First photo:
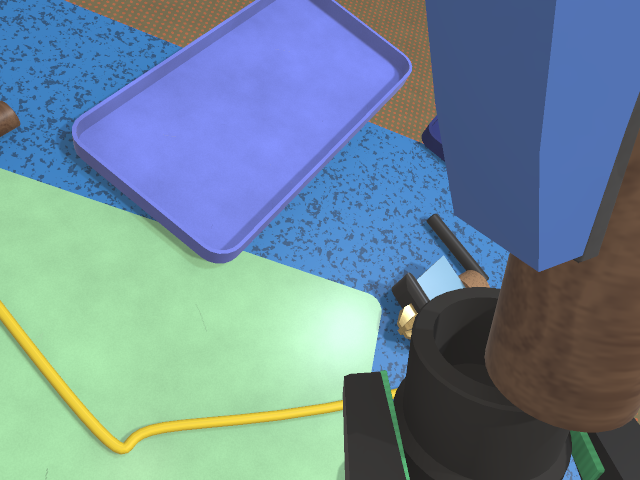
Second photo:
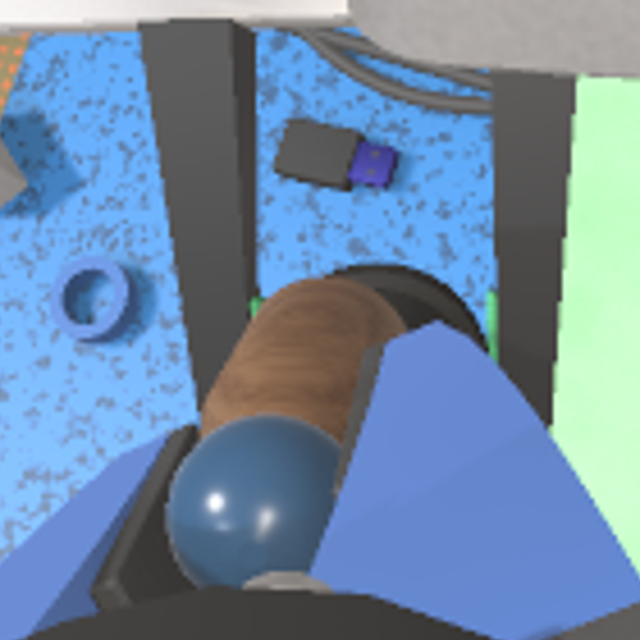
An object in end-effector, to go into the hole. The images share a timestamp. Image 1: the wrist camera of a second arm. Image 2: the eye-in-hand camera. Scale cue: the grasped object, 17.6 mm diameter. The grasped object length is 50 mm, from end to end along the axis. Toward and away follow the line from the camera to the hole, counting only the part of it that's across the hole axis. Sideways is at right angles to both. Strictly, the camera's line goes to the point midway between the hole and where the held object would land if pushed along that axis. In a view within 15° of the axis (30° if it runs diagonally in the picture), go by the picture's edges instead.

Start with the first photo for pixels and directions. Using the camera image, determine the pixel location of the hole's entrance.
(499, 339)
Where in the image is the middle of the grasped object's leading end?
(558, 374)
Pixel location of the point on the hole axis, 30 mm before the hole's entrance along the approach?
(552, 133)
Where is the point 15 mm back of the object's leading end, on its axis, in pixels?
(595, 273)
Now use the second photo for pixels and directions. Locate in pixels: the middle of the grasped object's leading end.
(328, 355)
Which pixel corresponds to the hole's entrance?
(366, 429)
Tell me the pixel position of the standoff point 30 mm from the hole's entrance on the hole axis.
(340, 538)
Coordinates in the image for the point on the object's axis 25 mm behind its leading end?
(297, 438)
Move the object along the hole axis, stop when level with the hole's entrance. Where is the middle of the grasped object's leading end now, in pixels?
(331, 348)
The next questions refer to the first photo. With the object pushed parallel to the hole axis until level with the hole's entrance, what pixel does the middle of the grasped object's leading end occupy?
(553, 389)
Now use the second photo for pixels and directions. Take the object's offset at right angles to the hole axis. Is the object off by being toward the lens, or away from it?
Toward the lens, 7.7 mm.
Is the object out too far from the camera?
No
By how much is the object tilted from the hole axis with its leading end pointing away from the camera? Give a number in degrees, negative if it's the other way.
-1
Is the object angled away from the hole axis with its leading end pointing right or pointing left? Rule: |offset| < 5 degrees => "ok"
ok
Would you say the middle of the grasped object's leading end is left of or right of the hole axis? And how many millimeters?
6.0 mm left
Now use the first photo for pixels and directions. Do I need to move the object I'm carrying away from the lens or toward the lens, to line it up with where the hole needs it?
I need to move it away from the lens.
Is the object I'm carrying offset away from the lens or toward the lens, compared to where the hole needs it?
It's offset toward the lens.
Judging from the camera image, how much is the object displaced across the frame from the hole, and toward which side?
7.9 mm toward the right
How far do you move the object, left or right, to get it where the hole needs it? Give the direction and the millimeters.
7.9 mm left
